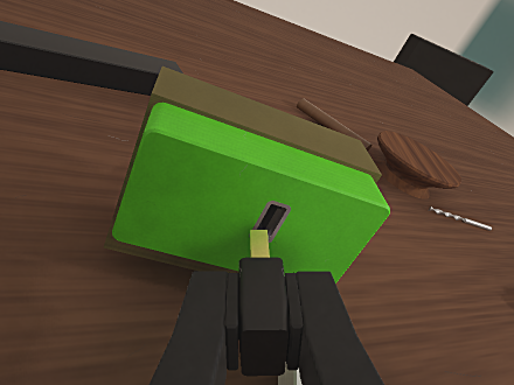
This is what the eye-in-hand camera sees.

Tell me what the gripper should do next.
Swing the gripped flash drive's back end 3 degrees right, pivoting on its tip. Roll it 23 degrees clockwise, as seen from its back end. Move the gripped flash drive 3.9 mm right and 3.0 mm towards the camera. Then guide it straight in.

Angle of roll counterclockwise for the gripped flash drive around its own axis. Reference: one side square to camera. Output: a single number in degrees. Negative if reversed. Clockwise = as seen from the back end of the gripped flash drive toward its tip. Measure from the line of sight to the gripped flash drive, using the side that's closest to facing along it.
-3

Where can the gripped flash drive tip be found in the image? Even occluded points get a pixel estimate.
(258, 246)

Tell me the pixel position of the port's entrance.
(269, 222)

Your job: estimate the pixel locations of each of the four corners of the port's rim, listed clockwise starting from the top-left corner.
(271, 203), (287, 208), (268, 240), (252, 236)

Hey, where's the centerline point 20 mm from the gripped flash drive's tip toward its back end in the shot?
(261, 310)

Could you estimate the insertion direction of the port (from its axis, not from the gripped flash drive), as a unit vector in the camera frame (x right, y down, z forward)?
[-0.06, -0.54, 0.84]

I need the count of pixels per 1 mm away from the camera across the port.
2.8

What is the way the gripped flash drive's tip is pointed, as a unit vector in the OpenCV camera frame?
[-0.01, -0.55, 0.83]

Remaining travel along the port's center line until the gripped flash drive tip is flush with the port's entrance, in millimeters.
5.3 mm

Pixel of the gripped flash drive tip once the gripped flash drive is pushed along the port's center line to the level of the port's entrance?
(256, 232)

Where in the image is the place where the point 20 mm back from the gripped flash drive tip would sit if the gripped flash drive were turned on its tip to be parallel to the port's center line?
(265, 309)
